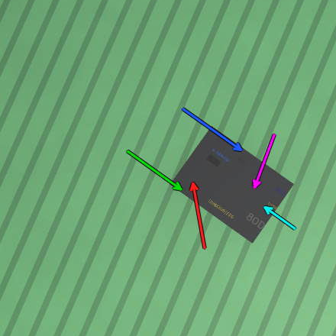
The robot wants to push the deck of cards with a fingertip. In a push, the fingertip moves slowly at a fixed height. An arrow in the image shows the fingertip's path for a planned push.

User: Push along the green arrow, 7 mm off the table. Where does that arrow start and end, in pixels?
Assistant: From (127, 151) to (180, 189)

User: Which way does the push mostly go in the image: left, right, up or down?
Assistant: right

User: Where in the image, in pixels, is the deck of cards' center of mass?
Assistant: (232, 183)

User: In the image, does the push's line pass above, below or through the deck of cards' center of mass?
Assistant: Below it

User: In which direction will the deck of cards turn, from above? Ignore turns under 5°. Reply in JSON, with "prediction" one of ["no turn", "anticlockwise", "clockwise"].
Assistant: {"prediction": "anticlockwise"}
